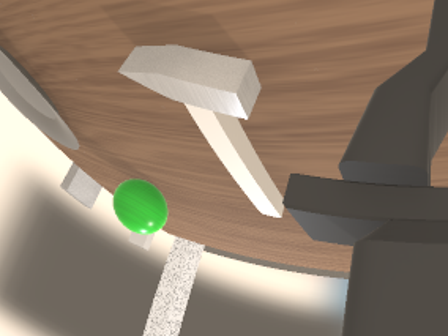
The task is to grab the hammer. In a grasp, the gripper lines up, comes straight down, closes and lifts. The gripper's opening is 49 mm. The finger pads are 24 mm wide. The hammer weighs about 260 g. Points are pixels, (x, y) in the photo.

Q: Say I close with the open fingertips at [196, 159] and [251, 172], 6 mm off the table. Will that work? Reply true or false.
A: false
